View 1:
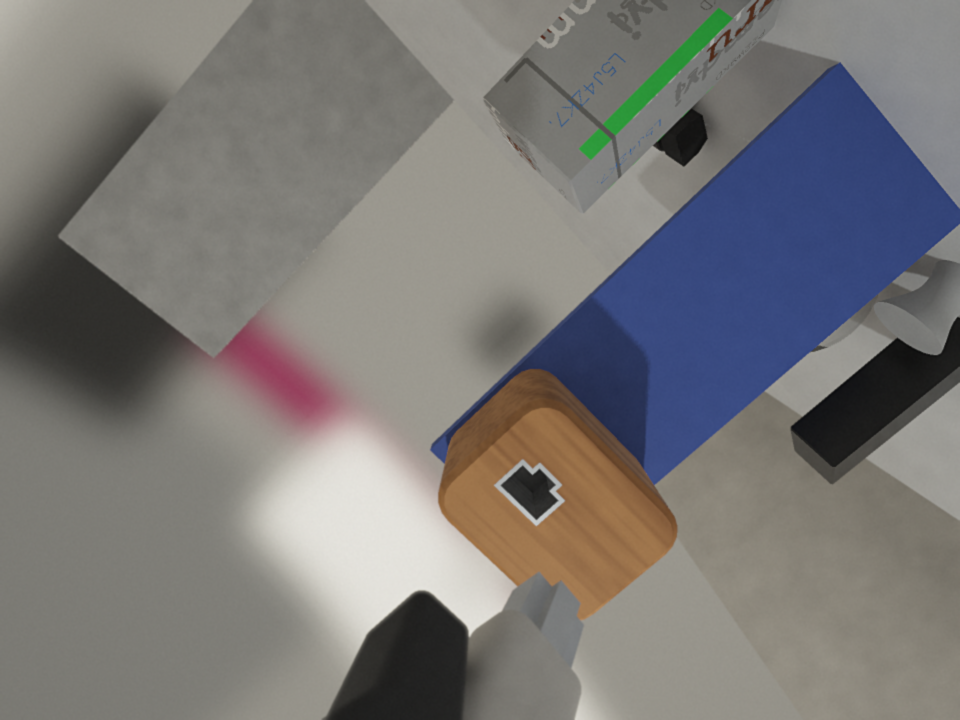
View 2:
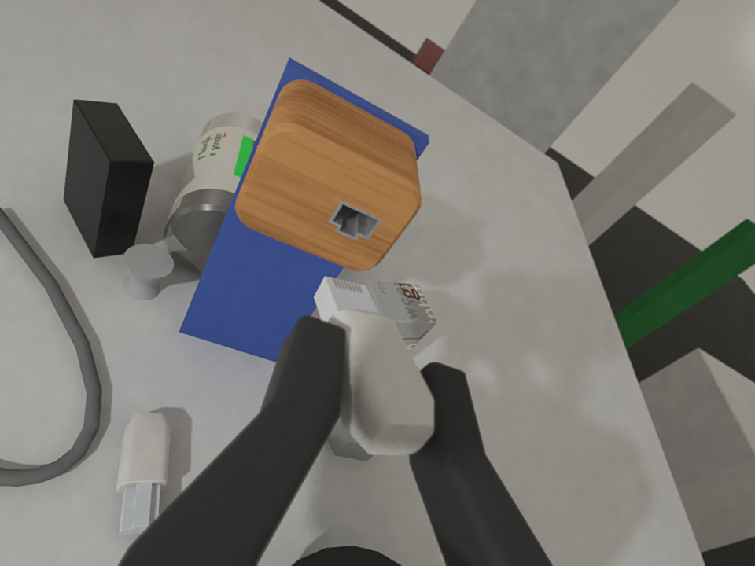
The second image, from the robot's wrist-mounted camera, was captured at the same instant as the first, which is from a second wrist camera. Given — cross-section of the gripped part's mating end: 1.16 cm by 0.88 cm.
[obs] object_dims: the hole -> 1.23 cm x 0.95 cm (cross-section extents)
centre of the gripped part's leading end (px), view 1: (548, 606)
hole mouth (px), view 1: (529, 492)
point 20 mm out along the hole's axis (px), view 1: (535, 535)
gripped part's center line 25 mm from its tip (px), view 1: (505, 711)
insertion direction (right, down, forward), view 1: [0.03, -0.20, 0.98]
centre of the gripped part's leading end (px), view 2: (339, 290)
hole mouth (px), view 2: (355, 220)
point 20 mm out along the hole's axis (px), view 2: (352, 262)
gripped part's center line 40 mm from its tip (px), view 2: (394, 424)
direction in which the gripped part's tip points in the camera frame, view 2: [-0.31, -0.61, 0.73]
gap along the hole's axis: 36 mm
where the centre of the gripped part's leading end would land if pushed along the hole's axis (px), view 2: (346, 209)
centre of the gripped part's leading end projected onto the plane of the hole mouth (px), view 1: (534, 512)
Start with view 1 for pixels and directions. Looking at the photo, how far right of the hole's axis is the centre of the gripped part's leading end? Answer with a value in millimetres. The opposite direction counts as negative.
0
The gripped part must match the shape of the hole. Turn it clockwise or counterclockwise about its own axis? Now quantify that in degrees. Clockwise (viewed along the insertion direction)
0 deg
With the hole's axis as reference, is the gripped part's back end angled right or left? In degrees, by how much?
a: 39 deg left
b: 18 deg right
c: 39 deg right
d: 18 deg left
d
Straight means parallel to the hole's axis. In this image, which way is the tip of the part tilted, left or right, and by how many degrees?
Right, 18 degrees
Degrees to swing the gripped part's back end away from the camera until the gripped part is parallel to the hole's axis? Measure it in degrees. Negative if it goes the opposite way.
4
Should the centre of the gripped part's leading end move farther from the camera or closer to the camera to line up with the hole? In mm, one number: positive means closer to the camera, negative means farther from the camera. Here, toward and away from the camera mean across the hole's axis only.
5
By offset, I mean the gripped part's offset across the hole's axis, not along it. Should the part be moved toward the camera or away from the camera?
toward the camera
